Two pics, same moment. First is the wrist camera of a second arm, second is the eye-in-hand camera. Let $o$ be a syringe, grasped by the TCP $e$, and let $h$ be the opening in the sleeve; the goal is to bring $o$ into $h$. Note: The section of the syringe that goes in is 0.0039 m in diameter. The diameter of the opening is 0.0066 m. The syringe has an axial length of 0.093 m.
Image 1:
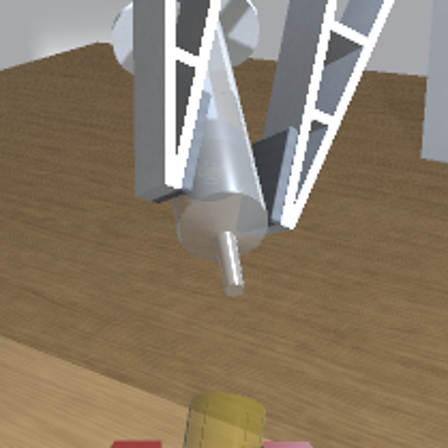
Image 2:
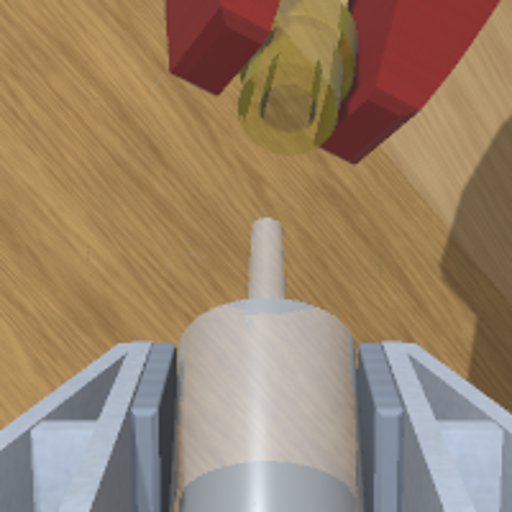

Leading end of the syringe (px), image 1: (234, 290)
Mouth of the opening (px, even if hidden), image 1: (227, 407)
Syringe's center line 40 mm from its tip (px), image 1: (206, 141)
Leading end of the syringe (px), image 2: (267, 228)
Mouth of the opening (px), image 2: (287, 110)
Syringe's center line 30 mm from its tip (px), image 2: (267, 497)
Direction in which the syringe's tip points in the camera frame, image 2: [0.00, -0.76, 0.65]
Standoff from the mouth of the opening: 22.0 mm
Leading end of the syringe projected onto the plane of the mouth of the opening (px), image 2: (285, 136)
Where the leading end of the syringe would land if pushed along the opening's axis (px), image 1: (217, 413)
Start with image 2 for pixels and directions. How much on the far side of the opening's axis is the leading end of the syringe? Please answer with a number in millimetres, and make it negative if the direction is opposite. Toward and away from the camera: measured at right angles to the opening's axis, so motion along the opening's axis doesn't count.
+3.3
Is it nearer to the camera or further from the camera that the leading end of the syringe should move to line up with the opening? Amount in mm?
Nearer, 3.3 mm
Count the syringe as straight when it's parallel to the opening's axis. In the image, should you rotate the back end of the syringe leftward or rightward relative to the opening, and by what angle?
Leftward, 9°
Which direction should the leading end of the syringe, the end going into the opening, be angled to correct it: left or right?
right
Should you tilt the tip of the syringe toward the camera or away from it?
away
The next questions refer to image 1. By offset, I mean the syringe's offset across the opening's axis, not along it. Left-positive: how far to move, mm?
-1.4 mm
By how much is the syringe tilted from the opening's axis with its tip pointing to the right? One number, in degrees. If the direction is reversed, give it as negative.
+14
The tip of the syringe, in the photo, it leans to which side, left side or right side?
right
